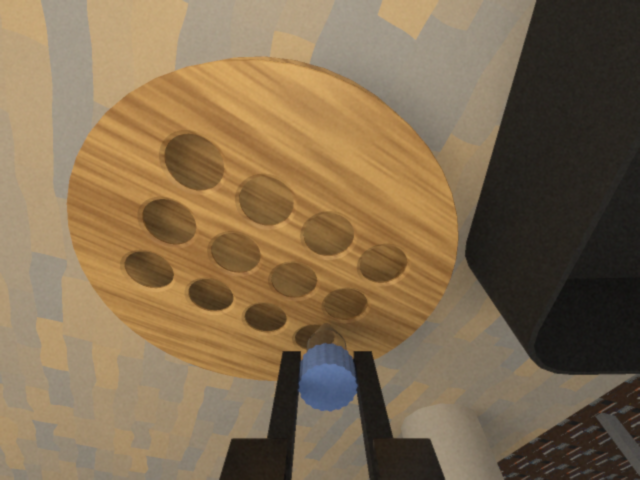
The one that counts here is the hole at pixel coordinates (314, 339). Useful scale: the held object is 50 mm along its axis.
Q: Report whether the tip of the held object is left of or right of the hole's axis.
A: right
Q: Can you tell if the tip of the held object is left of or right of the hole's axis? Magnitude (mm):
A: right, 7.2 mm
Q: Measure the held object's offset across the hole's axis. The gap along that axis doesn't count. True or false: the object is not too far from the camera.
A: True
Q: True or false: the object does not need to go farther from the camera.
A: False
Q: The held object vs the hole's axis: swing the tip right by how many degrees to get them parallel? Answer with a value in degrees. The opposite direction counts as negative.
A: -0.4
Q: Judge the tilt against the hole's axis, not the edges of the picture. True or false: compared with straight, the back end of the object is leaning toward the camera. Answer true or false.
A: true
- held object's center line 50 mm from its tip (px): (327, 387)
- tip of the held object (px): (325, 326)
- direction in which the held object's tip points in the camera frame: [0.00, -0.30, 0.95]
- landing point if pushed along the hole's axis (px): (325, 325)
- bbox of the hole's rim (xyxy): [295, 326, 334, 352]
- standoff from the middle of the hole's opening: 0.9 mm
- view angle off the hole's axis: 51.0°
